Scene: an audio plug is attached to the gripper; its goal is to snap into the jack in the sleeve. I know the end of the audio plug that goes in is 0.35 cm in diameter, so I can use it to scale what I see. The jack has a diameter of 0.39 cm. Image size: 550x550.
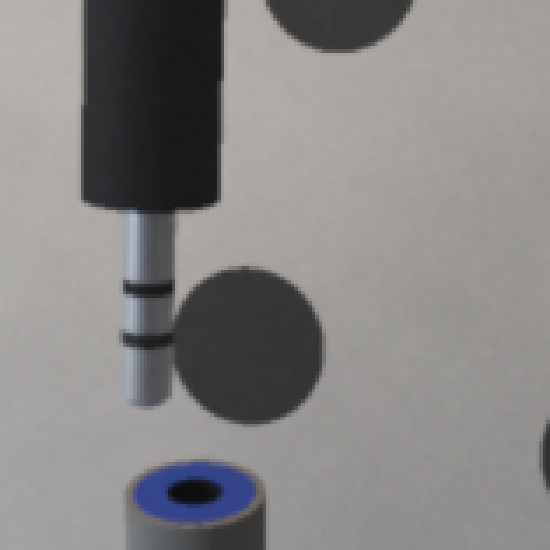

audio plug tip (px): (146, 401)
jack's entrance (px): (195, 492)
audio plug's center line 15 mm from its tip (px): (150, 183)
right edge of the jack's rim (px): (223, 491)
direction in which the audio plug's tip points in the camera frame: [-0.04, 0.99, 0.17]
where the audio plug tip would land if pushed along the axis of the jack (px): (148, 483)
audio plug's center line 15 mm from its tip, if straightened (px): (138, 190)

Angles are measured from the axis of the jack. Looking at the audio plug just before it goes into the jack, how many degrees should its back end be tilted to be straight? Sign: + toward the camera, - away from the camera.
+6°

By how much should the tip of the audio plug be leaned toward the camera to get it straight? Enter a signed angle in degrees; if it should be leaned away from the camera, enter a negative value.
-6°

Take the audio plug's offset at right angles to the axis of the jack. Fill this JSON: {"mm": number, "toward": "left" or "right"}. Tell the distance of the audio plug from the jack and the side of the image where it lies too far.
{"mm": 3, "toward": "left"}

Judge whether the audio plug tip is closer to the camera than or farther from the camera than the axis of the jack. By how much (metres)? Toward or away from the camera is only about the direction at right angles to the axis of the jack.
0.002 m farther

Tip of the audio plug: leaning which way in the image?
Left

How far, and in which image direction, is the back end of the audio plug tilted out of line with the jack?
3° to the right
